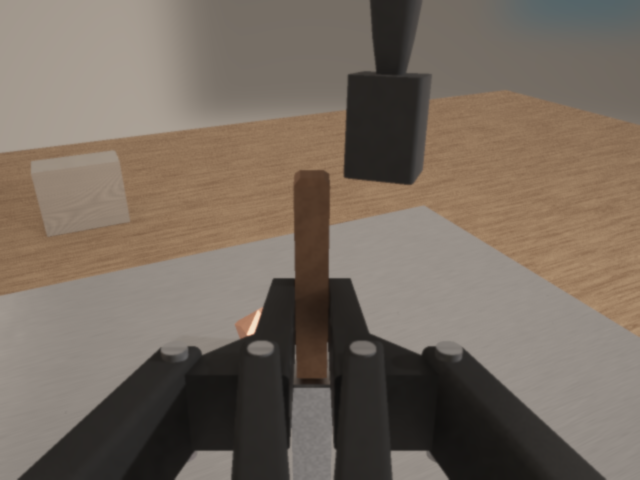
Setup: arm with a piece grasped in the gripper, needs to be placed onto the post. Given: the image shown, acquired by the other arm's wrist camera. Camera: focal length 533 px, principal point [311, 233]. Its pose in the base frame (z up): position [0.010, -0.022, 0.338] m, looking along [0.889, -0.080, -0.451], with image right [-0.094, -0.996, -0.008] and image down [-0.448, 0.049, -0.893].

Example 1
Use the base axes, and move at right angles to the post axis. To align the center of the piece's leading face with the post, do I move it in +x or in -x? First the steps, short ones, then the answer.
Move right ≈ -15.4 mm, along [-0.16, -0.99, -0.01]
Move away from the camera ≈ 2.0 mm, along [0.99, -0.16, 0.00]
x: -15.4 × -0.16 + 2.0 × 0.99 = 4.4 mm
Answer: +x
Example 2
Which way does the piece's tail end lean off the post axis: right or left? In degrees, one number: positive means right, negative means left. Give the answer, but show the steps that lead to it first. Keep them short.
Leading end at [384, 174]
30 mm back along its center line: [395, 20]
If it were straight, that would be at [394, 21]
The difference has a component of 2.4 px right
At about 5.37 px/mm, that's 2.4 / 5.37 = 0.4 mm
Its tail end leans asin(0.4 / 30) = 1° that way, so its leading end points left
Answer: 1
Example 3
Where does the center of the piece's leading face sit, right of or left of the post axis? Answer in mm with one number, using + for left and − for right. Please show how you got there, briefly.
Leading end at [384, 174], post at [311, 173]
Gap along the axis ≈ 1.1 mm
Pushed straight on, it lands at [383, 179]
Its miss has a component of 72.2 px right
Scale that way ≈ 4.69 px/mm
Offset = 72.2 / 4.69 = 15.4 mm
Answer: -15.4
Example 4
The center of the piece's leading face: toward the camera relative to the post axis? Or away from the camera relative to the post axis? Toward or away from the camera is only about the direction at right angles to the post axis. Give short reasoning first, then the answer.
Leading end at [384, 174], post at [311, 173]
Gap along the axis ≈ 1.1 mm
Pushed straight on, it lands at [383, 179]
Its miss has a component of 3.3 px toward the camera
Scale that way ≈ 1.66 px/mm
Offset = 3.3 / 1.66 = 2.0 mm
Answer: Toward
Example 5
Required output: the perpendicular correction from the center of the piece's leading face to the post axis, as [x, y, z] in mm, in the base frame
[4.5, 14.9, 0.1]
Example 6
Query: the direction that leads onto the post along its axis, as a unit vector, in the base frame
[0.00, 0.01, -1.00]
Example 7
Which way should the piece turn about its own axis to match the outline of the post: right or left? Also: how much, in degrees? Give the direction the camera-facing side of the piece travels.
Right, 19°
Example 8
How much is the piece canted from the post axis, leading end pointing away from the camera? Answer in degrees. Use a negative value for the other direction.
-7
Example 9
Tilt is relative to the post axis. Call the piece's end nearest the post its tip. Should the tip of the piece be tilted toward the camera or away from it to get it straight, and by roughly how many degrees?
Away from the camera, 7°
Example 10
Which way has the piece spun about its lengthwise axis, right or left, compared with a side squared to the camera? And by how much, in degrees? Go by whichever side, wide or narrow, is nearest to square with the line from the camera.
Left, 11°
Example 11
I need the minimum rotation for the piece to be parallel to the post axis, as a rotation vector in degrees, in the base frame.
[-2, -7, 0]
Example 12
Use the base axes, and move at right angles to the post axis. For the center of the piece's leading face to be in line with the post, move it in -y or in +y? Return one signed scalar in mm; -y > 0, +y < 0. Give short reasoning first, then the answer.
Move right ≈ -15.4 mm, along [-0.16, -0.99, -0.01]
Move away from the camera ≈ 2.0 mm, along [0.99, -0.16, 0.00]
y: -15.4 × -0.99 + 2.0 × -0.16 = 14.9 mm
Answer: -14.9
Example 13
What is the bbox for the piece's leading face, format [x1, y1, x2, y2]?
[341, 164, 423, 186]
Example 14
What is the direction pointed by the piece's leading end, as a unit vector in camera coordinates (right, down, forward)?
[-0.02, 0.94, 0.34]
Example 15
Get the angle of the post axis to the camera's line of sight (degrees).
70°
